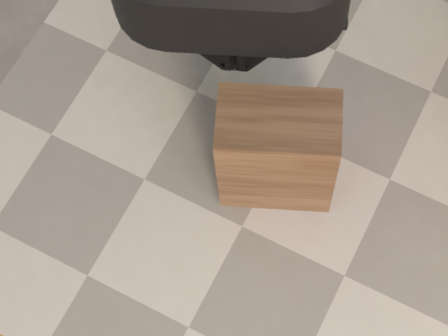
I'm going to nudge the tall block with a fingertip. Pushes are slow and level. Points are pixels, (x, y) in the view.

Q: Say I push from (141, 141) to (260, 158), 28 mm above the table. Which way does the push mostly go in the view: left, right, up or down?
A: right

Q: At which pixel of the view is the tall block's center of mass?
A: (277, 151)

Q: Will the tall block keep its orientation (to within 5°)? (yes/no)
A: yes
